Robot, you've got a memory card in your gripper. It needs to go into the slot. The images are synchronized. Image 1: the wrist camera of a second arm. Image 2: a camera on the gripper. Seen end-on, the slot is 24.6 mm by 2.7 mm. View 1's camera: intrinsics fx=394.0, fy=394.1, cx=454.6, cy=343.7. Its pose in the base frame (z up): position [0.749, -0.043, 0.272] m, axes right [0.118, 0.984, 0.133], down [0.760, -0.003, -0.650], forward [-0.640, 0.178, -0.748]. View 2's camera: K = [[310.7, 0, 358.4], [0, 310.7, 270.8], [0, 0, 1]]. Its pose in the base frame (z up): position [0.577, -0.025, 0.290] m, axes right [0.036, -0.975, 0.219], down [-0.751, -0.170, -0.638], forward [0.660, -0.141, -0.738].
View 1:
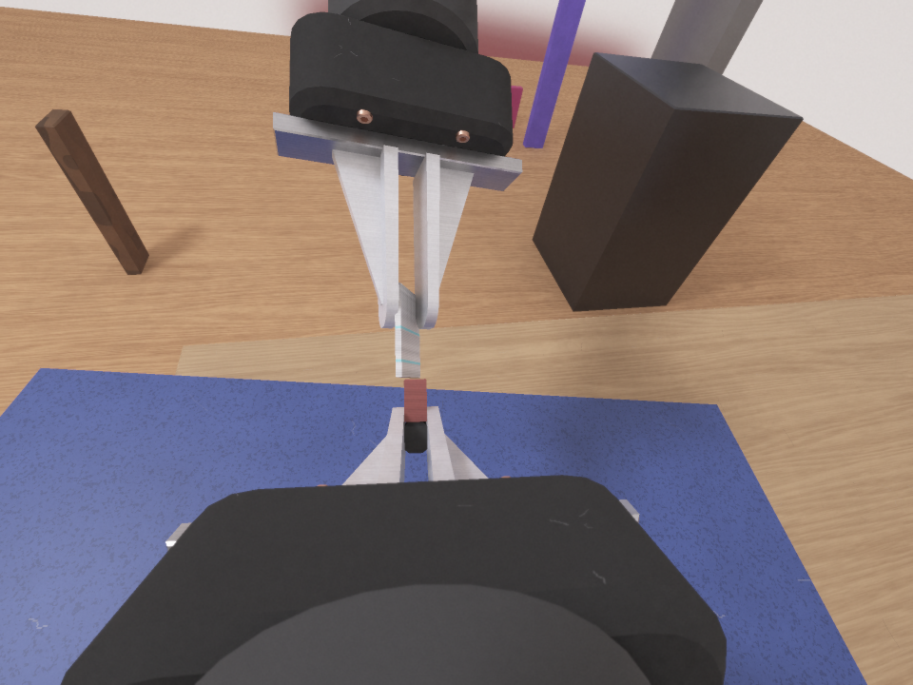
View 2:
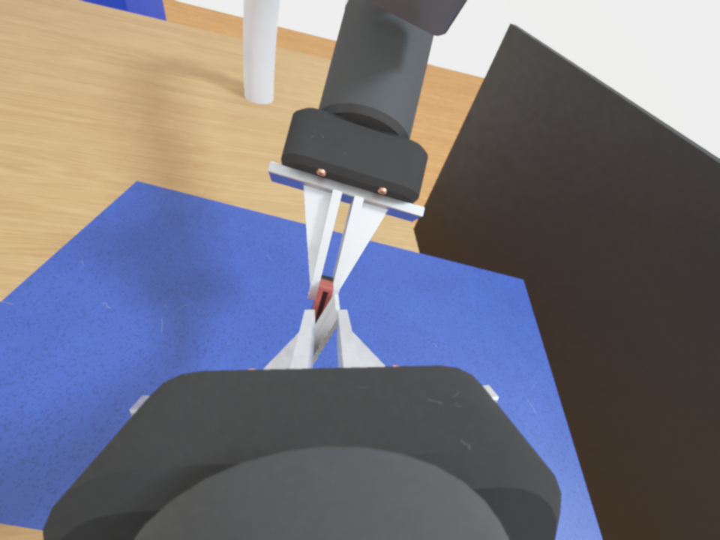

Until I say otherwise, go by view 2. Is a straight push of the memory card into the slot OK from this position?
Not yet. Twist the memory card 16° counterclockwise, as seen from its back end. Shift the memory card 2.5 mm left and 1.1 mm away from the camera. Then slide it straight in.
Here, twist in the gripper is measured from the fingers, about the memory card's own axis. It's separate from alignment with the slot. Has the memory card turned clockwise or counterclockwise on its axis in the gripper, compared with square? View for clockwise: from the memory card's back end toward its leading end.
Clockwise
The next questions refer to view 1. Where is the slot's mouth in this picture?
[415, 379]
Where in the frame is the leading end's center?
[409, 377]
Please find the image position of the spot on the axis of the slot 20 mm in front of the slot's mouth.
[414, 325]
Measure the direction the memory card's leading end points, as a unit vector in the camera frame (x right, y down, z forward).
[0.03, 0.99, -0.10]
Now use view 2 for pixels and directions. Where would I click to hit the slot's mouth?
[319, 314]
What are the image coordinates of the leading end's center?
[324, 313]
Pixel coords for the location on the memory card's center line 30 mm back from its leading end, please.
[324, 340]
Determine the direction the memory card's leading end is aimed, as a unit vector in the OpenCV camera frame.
[-0.10, -0.26, 0.96]
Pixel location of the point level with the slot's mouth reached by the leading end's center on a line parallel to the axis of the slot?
[324, 312]
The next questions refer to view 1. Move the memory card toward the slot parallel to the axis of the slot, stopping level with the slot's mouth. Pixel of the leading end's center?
[409, 379]
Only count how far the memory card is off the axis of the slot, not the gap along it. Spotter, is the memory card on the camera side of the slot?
Yes
